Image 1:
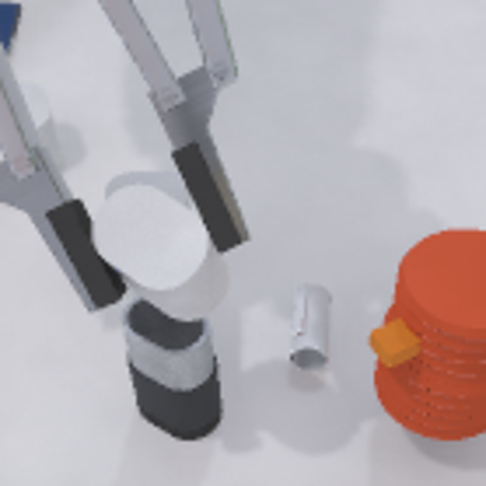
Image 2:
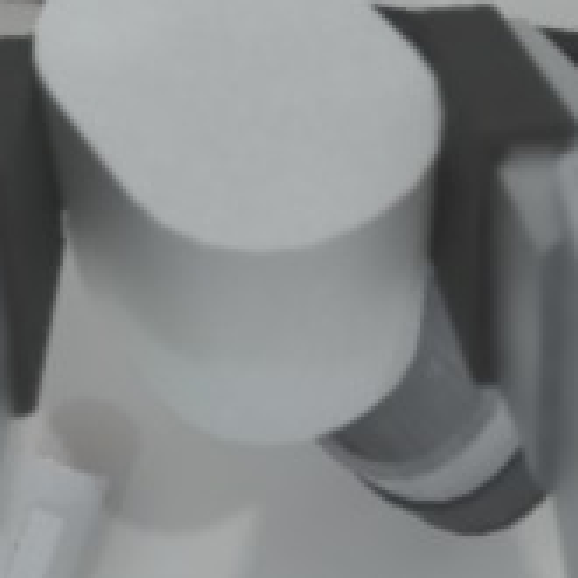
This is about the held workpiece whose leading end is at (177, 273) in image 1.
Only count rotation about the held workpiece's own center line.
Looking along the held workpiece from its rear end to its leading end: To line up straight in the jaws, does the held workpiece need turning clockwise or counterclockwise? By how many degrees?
Clockwise, 30°
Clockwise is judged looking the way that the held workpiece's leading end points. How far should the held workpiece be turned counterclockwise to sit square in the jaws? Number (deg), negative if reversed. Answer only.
-30
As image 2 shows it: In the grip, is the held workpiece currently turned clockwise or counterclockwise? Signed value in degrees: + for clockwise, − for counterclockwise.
-30
